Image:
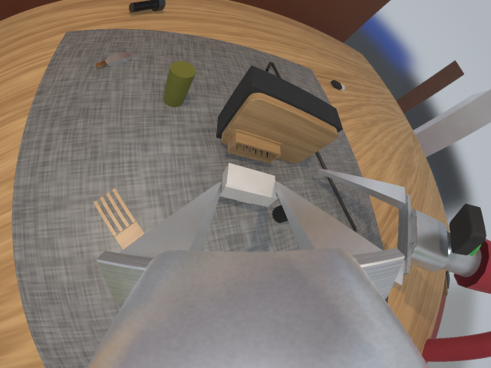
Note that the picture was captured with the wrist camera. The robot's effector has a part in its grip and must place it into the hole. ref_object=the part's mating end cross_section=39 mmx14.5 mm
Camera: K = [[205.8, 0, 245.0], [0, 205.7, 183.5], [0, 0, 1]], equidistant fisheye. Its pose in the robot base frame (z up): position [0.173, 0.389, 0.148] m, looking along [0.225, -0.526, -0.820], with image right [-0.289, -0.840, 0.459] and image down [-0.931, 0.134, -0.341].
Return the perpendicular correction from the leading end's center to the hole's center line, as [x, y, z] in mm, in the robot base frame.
[-2.1, -6.0, -1.3]

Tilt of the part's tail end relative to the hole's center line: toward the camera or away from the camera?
Toward

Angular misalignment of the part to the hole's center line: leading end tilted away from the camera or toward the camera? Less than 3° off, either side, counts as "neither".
Away

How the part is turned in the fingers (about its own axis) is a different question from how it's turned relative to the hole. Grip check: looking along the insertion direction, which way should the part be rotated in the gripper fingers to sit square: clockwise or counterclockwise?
Counterclockwise

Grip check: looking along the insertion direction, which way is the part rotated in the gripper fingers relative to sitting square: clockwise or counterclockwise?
Clockwise

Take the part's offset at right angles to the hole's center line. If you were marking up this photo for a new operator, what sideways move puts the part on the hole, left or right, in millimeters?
Right, 4.9 mm

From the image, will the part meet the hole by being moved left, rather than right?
No

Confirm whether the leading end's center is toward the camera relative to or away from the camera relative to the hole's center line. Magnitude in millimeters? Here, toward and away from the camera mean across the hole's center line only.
4.3 mm toward

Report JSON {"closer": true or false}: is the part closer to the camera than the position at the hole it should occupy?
{"closer": true}

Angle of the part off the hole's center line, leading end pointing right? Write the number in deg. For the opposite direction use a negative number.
2

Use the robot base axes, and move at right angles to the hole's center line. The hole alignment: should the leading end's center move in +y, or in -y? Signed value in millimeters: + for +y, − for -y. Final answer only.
-6.0

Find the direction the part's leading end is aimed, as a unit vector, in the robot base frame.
[0.89, -0.42, -0.14]

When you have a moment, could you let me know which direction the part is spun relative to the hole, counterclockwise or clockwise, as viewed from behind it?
Counterclockwise

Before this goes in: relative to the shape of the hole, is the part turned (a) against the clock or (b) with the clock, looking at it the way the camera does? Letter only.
a

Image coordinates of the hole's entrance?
[254, 153]

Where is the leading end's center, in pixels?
[249, 174]

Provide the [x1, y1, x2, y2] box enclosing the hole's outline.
[230, 143, 278, 162]

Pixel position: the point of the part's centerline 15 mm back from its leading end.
[248, 190]

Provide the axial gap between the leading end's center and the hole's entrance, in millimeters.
21.4

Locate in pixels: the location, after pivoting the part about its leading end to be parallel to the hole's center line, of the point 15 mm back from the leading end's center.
[249, 191]

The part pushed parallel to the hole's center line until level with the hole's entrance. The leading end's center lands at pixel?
[248, 151]
